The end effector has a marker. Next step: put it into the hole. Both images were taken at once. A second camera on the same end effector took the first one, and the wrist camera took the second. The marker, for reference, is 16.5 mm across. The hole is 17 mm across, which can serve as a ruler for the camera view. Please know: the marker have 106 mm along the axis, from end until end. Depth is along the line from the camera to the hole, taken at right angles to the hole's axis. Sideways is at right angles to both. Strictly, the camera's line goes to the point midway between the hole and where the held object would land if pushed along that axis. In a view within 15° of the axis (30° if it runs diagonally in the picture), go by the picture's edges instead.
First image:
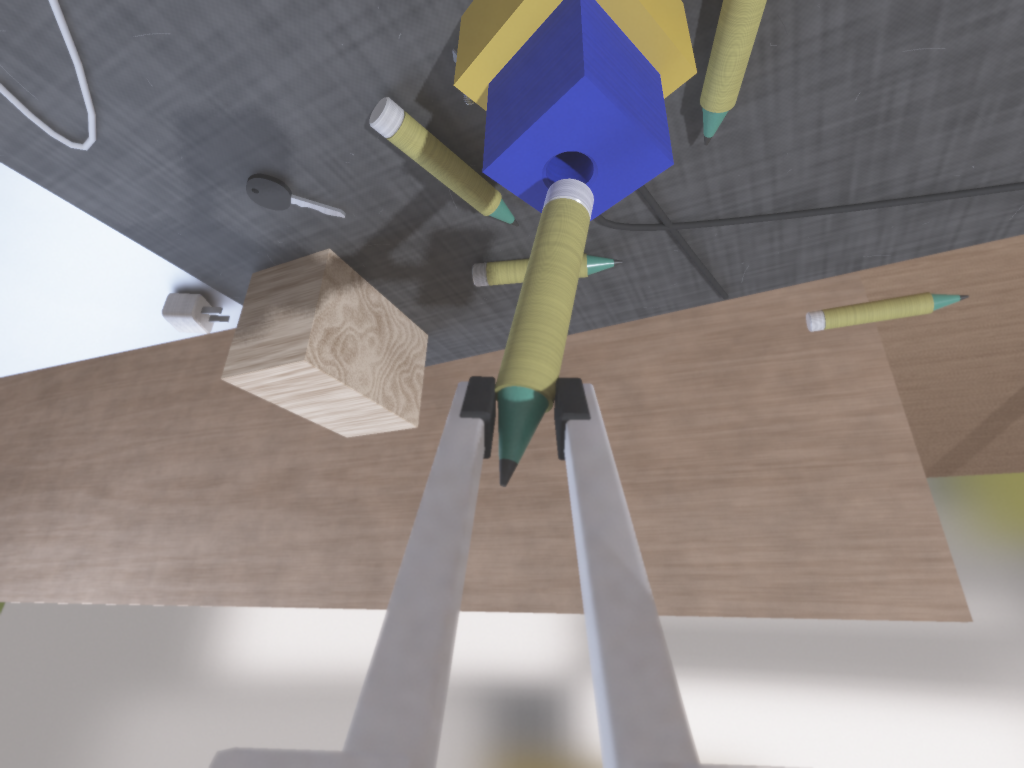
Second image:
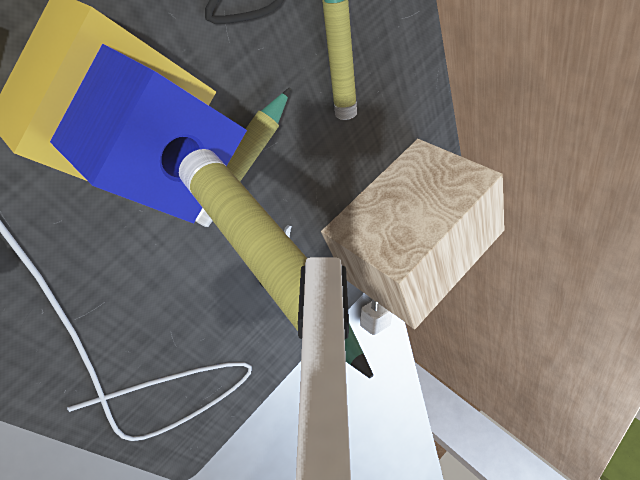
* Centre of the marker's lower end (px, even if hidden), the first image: [570, 197]
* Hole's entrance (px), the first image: [569, 174]
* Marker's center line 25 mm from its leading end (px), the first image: [558, 249]
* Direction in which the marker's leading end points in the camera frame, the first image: [0.21, -0.85, 0.49]
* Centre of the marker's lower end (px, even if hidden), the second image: [197, 166]
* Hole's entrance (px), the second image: [183, 158]
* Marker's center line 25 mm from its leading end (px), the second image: [228, 204]
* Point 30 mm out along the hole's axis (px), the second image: [223, 187]
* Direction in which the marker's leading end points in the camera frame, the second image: [-0.58, -0.62, 0.53]
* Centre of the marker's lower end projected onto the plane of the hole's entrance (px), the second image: [185, 157]
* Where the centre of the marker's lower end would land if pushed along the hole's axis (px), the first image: [569, 176]
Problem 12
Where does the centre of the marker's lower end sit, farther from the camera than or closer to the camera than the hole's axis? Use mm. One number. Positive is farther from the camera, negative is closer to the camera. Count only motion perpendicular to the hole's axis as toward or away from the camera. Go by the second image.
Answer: +1
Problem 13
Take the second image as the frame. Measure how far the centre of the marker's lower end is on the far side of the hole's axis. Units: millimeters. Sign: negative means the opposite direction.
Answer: +1
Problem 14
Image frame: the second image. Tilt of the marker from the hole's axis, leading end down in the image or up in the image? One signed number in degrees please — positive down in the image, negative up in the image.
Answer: -10
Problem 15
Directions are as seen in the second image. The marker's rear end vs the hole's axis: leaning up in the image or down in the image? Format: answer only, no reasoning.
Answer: Down
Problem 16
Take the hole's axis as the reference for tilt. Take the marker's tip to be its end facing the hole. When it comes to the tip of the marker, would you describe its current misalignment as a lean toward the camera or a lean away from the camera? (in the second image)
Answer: Toward
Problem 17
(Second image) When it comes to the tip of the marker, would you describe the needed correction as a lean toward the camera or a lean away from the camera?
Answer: Away
